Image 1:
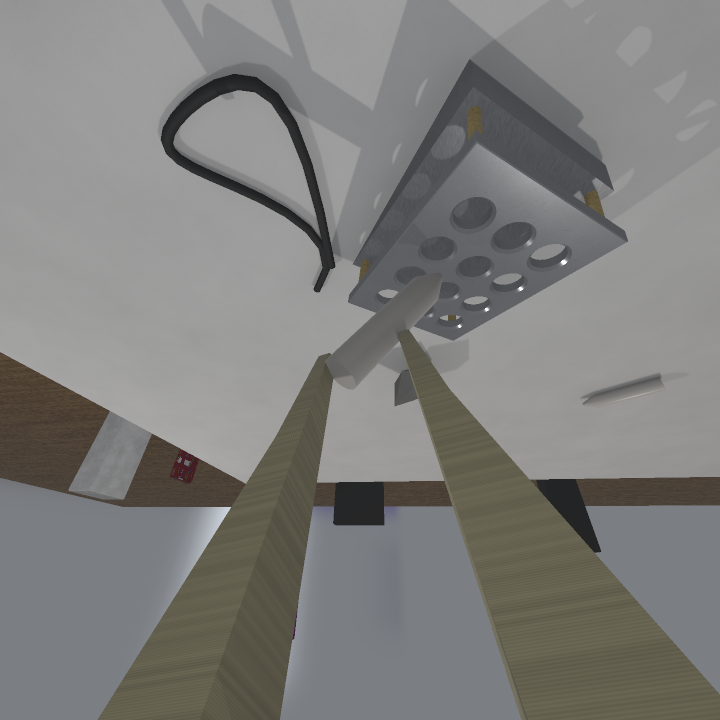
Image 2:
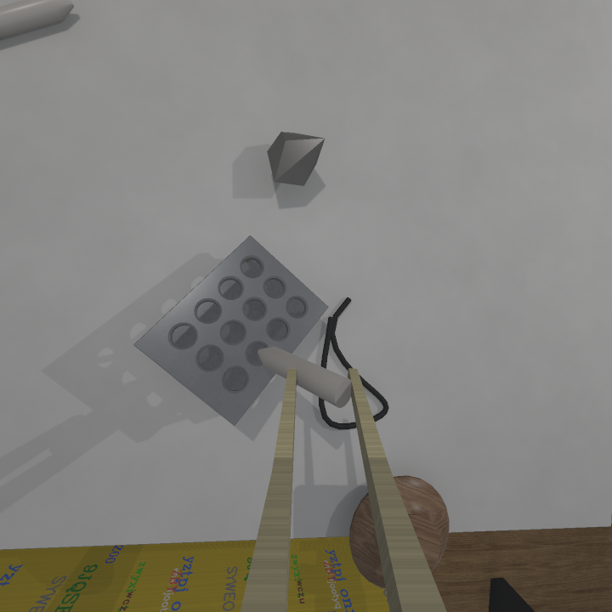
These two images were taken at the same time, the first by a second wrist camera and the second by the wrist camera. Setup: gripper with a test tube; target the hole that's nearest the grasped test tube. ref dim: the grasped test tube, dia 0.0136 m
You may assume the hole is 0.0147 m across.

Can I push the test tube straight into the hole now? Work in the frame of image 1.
Not yet. Tilt the test tube's rear end 29° right and 19° farther from the camera, pivoting on its leading end. Move the test tube 1 mm left and 1 mm closer to the camera. Then push it straight in.
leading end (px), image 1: (438, 276)
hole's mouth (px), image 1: (437, 251)
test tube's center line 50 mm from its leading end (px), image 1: (369, 345)
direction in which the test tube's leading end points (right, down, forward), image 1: [0.62, -0.62, 0.47]
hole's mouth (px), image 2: (258, 353)
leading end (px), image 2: (259, 351)
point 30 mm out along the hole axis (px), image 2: (265, 352)
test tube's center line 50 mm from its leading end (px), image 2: (318, 380)
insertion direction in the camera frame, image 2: [-0.31, 0.18, 0.93]
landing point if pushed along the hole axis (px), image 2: (256, 352)
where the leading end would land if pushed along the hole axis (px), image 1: (439, 252)
